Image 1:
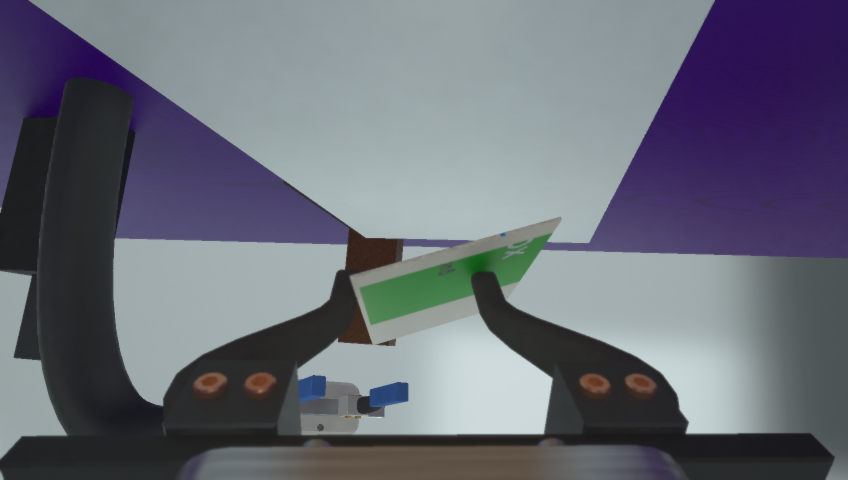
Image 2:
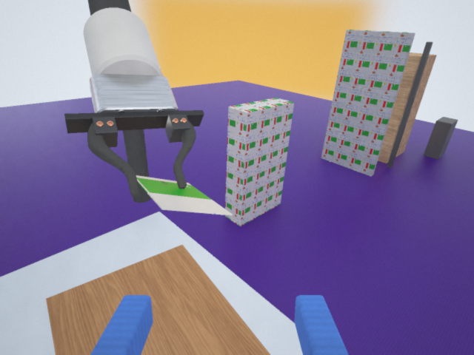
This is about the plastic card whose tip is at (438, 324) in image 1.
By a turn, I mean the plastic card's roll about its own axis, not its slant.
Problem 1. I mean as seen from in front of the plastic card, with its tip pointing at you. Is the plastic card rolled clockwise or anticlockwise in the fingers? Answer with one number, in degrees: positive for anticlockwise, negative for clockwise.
-16.9

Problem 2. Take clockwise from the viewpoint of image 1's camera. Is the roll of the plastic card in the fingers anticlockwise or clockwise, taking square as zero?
Anticlockwise

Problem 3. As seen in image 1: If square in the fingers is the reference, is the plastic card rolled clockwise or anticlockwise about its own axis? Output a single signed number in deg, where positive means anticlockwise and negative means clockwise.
16.9

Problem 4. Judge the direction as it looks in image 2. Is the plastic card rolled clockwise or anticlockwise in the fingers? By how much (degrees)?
16.9° clockwise
